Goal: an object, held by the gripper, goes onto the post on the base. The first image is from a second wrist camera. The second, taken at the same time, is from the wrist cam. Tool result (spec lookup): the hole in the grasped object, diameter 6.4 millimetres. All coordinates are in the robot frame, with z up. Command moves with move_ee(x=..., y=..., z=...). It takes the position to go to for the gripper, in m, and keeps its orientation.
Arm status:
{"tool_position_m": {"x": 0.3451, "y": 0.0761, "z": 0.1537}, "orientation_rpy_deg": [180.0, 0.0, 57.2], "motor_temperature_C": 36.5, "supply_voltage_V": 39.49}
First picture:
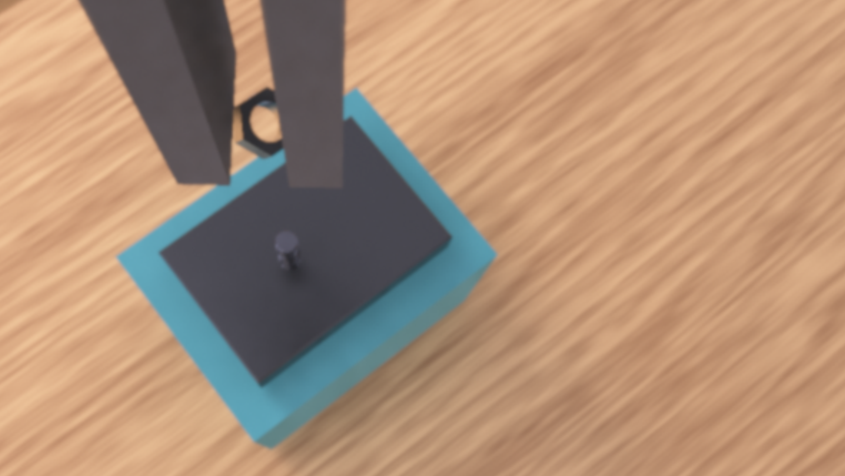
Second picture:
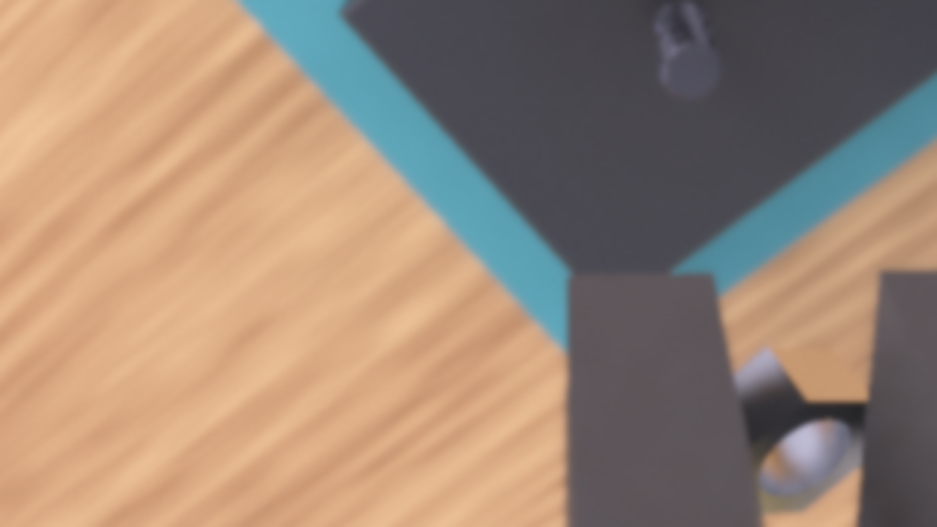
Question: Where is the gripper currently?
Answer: {"x": 0.3451, "y": 0.0761, "z": 0.1537}

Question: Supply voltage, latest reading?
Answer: 39.49 V

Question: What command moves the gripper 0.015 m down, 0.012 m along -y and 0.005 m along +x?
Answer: move_ee(x=0.3501, y=0.0641, z=0.1387)
